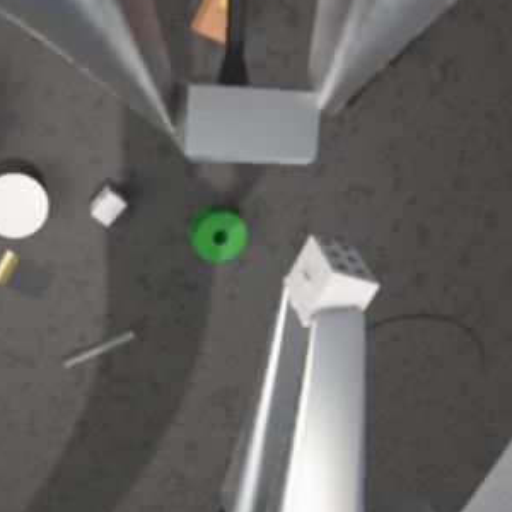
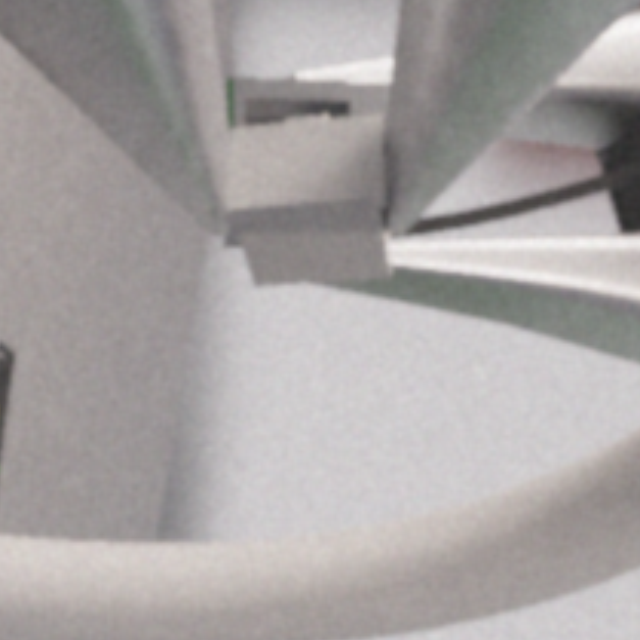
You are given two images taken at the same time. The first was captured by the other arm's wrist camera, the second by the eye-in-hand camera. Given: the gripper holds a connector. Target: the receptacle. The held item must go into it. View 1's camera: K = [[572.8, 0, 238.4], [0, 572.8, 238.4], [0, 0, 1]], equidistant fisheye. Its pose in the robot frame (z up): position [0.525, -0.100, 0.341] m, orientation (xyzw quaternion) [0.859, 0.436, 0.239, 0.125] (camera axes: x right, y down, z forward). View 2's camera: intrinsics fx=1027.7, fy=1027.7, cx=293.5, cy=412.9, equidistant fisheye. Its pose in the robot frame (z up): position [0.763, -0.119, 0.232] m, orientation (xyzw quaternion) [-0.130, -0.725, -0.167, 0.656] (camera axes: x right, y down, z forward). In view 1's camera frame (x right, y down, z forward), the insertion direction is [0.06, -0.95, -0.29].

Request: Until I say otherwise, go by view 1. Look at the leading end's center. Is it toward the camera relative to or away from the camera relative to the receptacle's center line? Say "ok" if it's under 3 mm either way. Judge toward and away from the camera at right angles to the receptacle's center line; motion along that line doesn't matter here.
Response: Away
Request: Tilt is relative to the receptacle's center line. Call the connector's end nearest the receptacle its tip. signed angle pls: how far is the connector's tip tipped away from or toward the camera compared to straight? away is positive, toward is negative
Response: -7°
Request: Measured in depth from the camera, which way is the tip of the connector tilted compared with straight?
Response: Toward the camera
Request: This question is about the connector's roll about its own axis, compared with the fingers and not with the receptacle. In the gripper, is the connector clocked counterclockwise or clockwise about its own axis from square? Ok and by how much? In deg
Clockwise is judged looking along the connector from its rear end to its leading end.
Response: 2° clockwise
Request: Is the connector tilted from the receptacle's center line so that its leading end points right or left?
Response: Right
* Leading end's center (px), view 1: [344, 259]
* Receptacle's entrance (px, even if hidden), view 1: [228, 150]
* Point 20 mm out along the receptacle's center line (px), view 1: [223, 230]
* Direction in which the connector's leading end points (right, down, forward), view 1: [0.40, -0.82, -0.41]
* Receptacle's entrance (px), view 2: [298, 134]
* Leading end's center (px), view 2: [322, 243]
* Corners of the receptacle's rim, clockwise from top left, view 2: [245, 97], [350, 100], [353, 172], [244, 169]
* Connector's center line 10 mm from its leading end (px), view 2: [312, 196]
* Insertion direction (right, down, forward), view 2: [-0.07, 0.23, 0.97]
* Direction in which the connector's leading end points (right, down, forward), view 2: [0.16, 0.51, 0.85]
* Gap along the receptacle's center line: 27.6 mm
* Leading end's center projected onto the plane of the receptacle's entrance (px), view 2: [307, 308]
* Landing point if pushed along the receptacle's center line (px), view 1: [356, 156]
